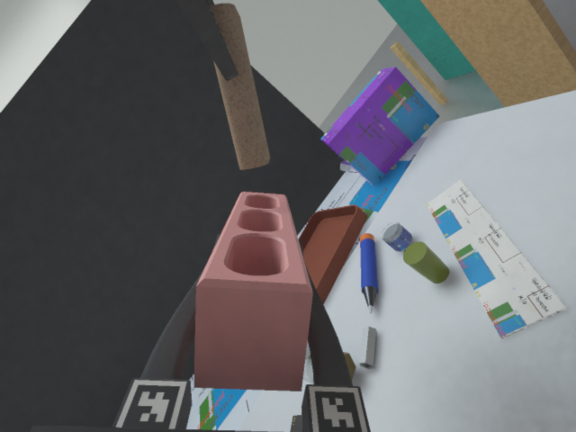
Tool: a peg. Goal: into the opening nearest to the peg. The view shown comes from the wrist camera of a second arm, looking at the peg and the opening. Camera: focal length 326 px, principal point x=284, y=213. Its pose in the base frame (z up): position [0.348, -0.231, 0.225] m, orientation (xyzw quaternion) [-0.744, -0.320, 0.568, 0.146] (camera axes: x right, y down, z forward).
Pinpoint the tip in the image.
x=255, y=162

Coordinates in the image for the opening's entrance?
x=262, y=200

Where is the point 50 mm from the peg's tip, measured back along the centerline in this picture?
x=236, y=78

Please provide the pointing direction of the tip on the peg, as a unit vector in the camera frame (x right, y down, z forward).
[0.20, 0.93, 0.30]

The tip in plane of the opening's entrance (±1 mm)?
no

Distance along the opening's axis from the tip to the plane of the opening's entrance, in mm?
24 mm

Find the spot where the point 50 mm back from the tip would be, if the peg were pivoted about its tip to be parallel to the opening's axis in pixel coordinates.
x=261, y=78

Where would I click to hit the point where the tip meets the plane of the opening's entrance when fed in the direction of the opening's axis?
x=253, y=199

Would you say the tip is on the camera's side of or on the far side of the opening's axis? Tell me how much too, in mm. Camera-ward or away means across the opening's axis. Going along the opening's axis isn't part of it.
Can't tell exactly from this view: somewhere between 9 mm to the camera's side and 4 mm to the far side. A closer look or another angle would help.

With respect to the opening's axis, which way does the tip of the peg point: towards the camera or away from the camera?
away

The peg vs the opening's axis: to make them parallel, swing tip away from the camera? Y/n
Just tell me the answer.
no

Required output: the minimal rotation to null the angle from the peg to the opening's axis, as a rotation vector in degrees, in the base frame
[-16, -2, 1]

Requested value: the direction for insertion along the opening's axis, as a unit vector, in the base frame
[0.07, -0.82, -0.57]

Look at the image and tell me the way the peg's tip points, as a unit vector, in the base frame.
[0.04, -0.62, -0.78]
